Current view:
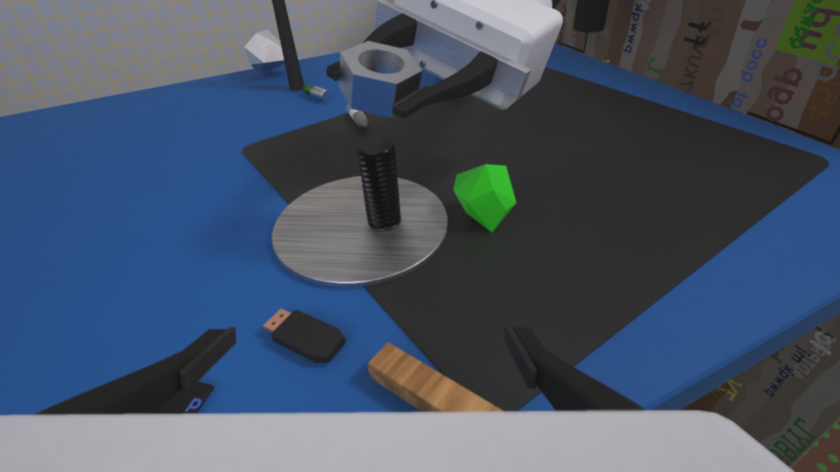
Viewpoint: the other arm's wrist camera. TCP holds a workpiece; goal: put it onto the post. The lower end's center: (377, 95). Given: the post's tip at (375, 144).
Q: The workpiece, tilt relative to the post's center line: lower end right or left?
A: Left
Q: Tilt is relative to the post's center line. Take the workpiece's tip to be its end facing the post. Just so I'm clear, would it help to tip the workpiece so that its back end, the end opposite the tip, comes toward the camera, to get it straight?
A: No
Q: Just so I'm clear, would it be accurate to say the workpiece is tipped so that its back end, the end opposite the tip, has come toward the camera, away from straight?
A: Yes
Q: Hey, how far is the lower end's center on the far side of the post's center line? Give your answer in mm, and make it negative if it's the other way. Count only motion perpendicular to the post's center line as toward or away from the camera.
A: -5.0
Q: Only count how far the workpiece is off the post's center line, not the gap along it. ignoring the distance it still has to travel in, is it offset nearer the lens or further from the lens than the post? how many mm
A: nearer the lens, 5.0 mm
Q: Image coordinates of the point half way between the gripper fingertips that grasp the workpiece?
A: (362, 92)
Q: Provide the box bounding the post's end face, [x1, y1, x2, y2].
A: [358, 136, 393, 152]
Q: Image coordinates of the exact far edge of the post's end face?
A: (374, 136)
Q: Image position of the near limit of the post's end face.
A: (376, 152)
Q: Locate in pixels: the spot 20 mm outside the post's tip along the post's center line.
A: (371, 113)
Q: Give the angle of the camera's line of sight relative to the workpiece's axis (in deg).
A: 58.7 degrees
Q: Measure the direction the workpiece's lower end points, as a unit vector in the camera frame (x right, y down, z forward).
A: [-0.17, 0.66, 0.73]
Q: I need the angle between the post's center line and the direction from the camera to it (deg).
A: 62.9 degrees
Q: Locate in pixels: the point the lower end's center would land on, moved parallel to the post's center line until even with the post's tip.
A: (383, 147)
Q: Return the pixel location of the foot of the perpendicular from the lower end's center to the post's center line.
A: (369, 92)
